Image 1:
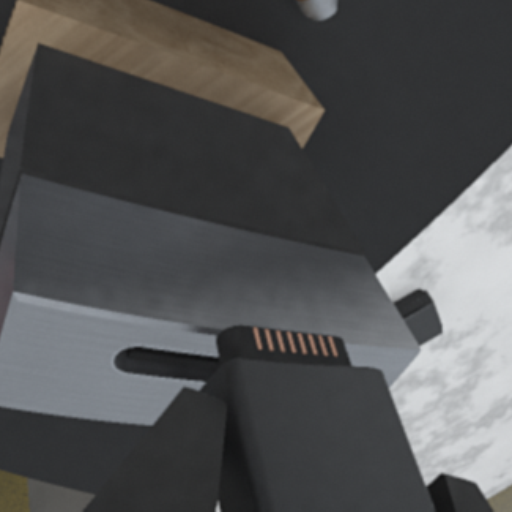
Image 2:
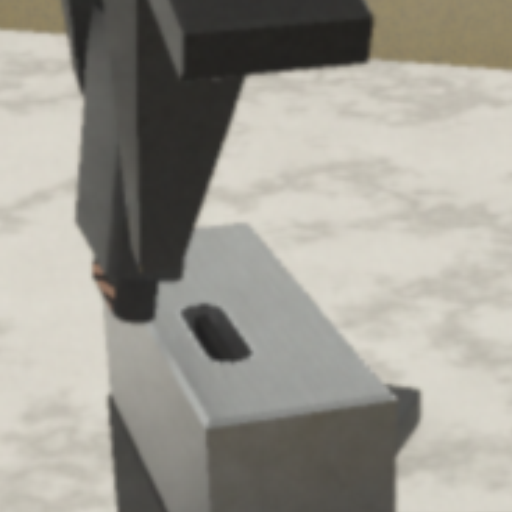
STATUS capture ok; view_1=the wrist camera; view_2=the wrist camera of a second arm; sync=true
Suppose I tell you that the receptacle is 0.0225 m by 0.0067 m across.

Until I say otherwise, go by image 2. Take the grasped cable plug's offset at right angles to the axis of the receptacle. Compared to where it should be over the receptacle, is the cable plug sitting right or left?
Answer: left
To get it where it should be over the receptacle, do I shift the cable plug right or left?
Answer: right
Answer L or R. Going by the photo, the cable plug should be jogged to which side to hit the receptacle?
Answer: R
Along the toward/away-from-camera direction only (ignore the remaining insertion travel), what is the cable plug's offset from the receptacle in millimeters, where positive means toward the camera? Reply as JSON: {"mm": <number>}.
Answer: {"mm": -9}
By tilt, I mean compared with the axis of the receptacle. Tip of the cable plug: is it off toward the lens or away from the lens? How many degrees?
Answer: Toward the lens, 2.0°
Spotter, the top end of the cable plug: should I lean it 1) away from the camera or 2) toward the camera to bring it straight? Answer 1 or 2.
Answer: 2
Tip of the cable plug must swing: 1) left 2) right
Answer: 2
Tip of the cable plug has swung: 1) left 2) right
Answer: 1
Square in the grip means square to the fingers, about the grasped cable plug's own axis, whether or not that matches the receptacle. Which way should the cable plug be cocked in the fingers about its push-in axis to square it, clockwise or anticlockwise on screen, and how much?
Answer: anticlockwise, 3.9°
